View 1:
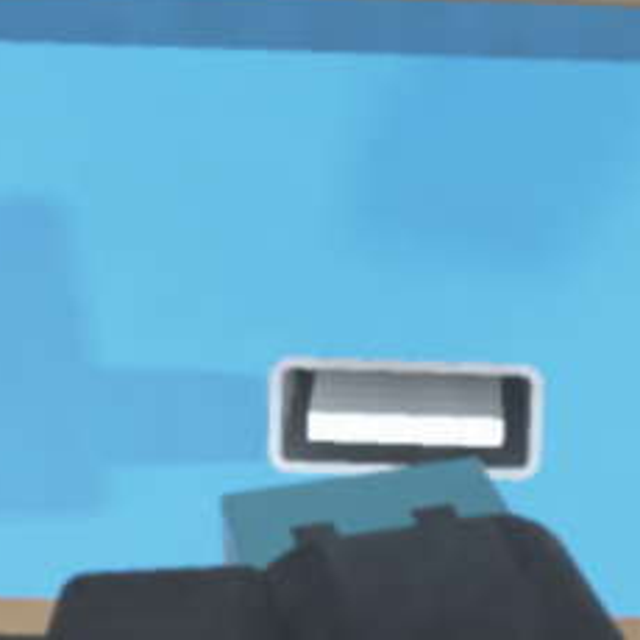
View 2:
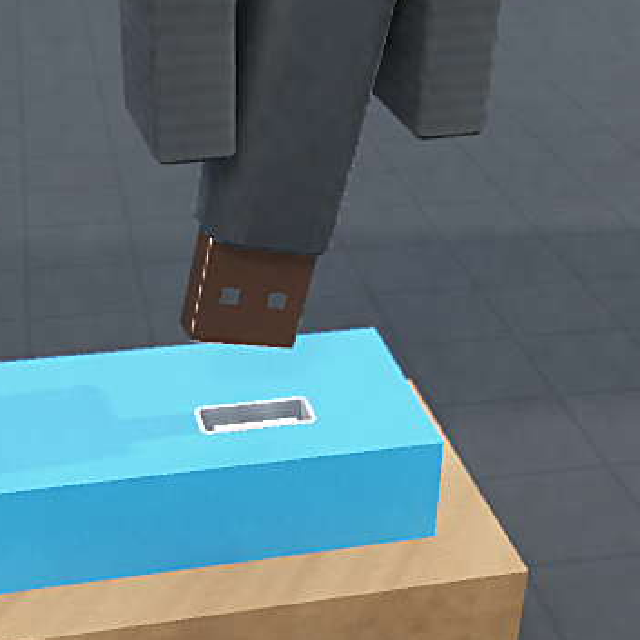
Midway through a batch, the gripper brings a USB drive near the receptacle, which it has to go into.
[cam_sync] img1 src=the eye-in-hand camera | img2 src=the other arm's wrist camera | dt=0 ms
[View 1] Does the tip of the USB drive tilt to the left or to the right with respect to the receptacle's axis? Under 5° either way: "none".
left
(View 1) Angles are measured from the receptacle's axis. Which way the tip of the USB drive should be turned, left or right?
It should be turned to the right.
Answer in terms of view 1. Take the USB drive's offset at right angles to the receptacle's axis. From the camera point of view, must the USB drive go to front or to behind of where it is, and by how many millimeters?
To front, 0.9 mm
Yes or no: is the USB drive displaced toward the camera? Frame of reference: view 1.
No
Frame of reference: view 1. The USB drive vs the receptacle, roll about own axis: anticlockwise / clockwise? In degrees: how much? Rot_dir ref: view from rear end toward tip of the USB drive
anticlockwise, 5°
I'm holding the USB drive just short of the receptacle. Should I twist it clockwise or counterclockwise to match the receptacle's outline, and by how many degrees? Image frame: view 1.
Clockwise, 5 degrees.
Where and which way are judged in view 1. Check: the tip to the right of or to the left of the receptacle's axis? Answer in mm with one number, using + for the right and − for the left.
-2.1
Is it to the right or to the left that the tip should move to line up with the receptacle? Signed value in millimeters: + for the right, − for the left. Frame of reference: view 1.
2.1
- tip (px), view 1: (353, 519)
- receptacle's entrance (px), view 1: (405, 418)
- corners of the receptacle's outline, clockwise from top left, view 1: (281, 366), (532, 375), (529, 469), (279, 461)
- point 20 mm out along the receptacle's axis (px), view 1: (395, 596)
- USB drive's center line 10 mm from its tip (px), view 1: (398, 617)
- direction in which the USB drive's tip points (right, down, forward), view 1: [-0.23, -0.15, 0.96]
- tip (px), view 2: (236, 337)
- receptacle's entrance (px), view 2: (255, 415)
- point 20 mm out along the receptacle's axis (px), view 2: (253, 251)
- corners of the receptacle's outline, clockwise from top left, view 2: (198, 409), (302, 399), (312, 420), (205, 431)
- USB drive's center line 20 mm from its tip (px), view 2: (278, 158)
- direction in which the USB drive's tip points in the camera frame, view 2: [-0.25, 0.82, 0.51]
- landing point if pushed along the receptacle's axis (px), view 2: (238, 420)
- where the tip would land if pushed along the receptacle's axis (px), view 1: (361, 432)
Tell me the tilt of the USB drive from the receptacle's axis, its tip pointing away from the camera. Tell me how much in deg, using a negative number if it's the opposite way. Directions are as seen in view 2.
-3
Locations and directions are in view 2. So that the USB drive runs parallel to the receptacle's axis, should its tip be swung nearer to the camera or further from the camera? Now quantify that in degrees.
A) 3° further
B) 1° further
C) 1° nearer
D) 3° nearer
A
